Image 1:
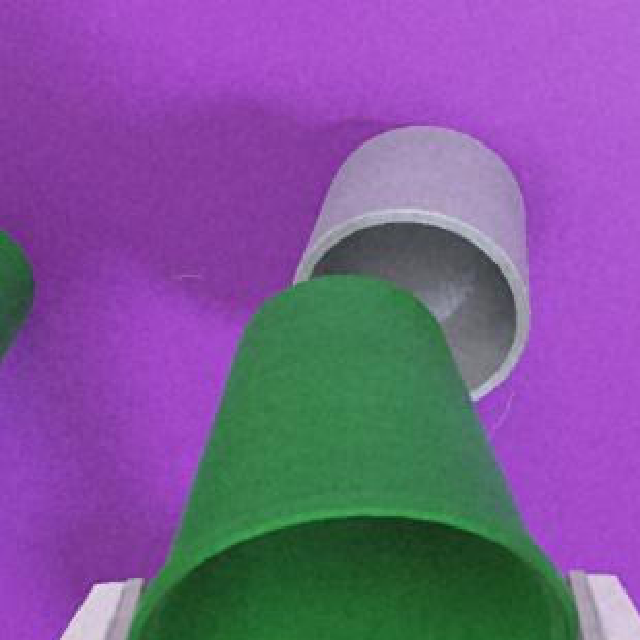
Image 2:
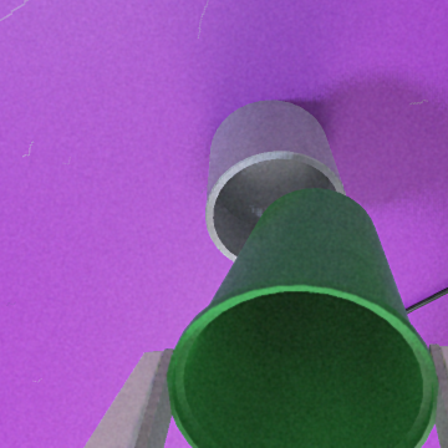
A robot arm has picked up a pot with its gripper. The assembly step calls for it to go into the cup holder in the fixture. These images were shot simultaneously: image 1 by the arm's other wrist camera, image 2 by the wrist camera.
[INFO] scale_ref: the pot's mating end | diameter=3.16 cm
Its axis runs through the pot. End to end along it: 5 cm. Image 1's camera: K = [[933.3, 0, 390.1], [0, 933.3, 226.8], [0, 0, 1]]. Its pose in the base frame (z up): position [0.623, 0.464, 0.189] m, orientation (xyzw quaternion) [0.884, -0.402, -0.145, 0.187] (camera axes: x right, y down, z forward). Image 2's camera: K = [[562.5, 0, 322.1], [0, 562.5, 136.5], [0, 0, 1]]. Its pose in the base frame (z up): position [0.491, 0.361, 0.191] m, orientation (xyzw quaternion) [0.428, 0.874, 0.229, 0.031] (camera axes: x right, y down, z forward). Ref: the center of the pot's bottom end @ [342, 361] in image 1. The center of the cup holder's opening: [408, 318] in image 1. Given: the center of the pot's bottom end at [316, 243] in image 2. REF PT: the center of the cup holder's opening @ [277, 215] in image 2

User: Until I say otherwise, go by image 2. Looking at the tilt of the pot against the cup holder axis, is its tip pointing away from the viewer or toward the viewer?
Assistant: Away
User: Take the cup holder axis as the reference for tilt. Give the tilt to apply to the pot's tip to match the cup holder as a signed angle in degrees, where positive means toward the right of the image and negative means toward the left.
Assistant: -10°
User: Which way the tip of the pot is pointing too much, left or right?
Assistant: It points too much to the right.
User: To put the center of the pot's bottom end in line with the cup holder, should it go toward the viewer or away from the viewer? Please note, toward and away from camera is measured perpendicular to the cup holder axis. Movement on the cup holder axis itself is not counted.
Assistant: Toward
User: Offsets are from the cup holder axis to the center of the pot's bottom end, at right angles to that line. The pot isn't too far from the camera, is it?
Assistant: Yes, it is.
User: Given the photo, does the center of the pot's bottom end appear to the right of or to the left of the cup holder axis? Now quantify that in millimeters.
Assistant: 8.6 mm right
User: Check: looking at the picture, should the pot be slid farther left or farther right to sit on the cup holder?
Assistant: Farther left
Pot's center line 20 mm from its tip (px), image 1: [346, 458]
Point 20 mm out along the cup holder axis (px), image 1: [395, 392]
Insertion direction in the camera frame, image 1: [0.11, -0.45, 0.89]
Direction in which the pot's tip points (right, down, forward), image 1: [-0.07, -0.51, 0.86]
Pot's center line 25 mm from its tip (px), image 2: [310, 306]
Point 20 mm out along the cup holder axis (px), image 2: [283, 260]
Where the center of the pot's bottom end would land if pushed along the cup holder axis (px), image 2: [309, 214]
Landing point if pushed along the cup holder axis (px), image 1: [355, 313]
